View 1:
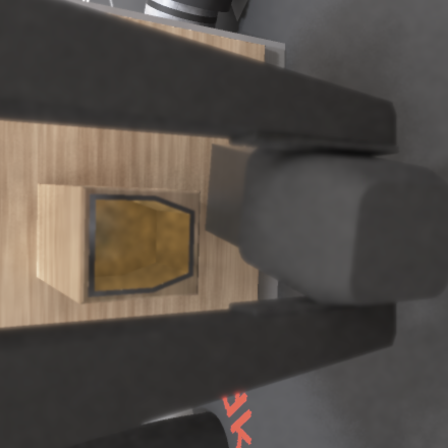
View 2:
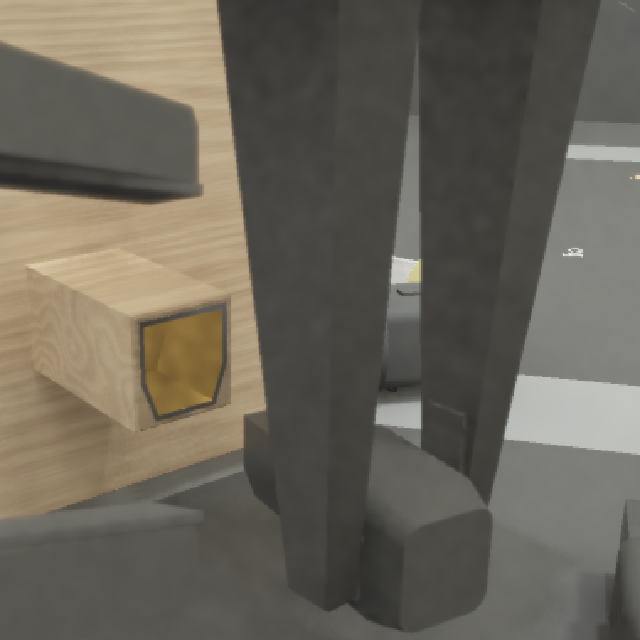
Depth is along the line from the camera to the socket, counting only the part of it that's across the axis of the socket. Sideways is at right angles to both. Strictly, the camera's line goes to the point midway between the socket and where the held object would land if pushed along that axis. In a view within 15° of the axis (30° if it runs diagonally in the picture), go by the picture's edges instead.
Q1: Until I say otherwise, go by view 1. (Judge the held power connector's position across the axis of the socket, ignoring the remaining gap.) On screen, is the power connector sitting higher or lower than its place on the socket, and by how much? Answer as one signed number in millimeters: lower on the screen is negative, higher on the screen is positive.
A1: +11.3 mm
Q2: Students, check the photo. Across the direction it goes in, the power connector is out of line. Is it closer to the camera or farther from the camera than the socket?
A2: Farther
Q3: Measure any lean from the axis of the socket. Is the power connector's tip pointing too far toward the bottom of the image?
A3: No
